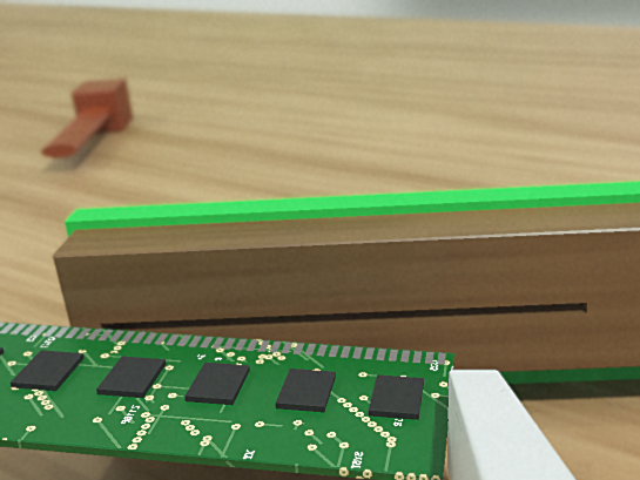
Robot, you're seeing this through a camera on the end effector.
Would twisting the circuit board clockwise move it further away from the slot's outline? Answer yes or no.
Yes
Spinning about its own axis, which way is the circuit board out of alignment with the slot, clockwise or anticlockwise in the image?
It's out clockwise.
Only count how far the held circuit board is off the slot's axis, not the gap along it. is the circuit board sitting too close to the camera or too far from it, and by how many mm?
too far from the camera, 7 mm
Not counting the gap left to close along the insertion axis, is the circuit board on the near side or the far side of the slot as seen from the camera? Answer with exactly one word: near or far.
far
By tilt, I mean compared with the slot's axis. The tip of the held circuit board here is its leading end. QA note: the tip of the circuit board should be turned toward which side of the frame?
Left
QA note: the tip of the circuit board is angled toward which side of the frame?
Right
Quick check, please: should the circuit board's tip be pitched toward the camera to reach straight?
No
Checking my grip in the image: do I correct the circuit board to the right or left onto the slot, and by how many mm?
Right, 22 mm
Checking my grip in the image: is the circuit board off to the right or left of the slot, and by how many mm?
Left, 22 mm
